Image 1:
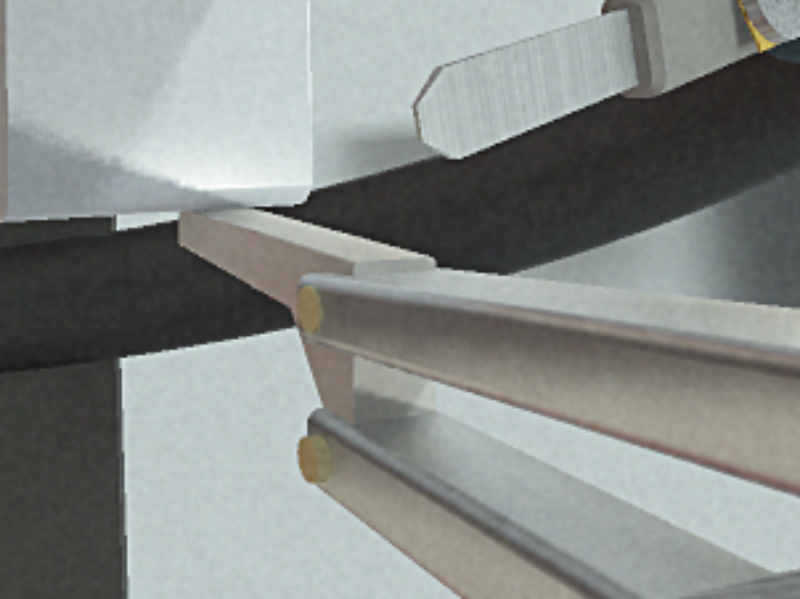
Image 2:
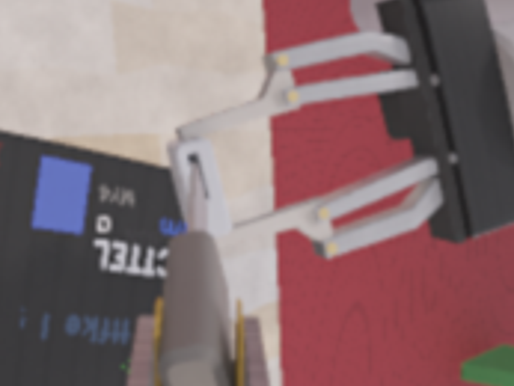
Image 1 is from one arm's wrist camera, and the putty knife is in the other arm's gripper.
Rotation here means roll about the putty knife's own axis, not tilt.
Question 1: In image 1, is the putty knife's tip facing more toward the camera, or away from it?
toward
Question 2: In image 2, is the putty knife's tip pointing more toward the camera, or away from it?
away
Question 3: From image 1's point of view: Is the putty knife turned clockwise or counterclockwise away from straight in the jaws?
clockwise
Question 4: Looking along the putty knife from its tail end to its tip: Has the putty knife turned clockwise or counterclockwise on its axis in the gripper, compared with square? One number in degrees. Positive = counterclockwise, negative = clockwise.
14.4
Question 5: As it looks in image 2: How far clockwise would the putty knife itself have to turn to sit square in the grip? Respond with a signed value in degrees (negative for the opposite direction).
14.4
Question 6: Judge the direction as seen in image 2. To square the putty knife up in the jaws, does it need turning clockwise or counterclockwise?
clockwise
